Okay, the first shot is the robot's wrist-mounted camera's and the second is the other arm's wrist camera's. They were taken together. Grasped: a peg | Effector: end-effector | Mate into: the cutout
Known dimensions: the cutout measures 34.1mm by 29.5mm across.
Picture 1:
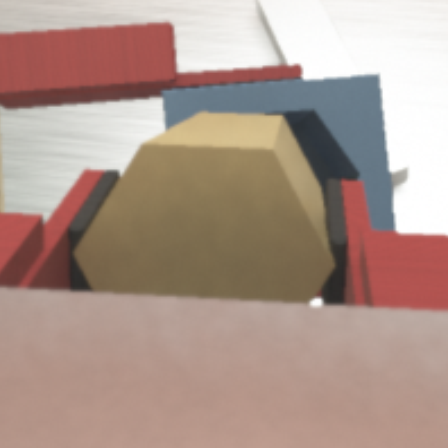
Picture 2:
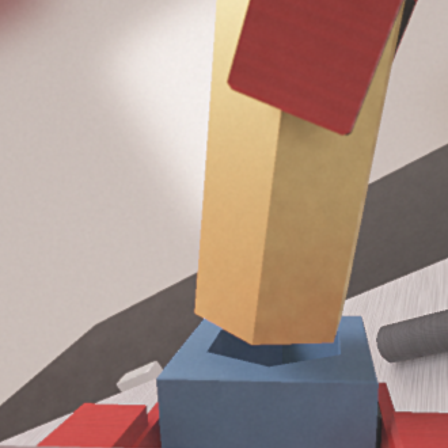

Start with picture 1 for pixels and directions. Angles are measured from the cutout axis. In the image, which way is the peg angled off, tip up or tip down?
Tip up
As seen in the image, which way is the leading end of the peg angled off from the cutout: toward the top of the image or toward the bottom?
top
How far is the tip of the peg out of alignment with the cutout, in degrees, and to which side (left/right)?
6 degrees, right
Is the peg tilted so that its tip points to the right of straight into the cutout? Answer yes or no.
yes
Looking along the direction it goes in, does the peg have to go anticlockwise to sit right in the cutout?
Yes
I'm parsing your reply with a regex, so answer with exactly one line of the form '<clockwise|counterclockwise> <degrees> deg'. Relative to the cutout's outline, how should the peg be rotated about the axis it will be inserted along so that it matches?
counterclockwise 7 deg
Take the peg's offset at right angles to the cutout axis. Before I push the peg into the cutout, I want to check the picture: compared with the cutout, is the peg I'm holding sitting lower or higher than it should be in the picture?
lower
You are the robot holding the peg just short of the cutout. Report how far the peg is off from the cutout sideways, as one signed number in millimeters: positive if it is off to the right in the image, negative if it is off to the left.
-9.4 mm
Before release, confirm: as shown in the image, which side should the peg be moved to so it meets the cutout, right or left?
Right
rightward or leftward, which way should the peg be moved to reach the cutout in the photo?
rightward
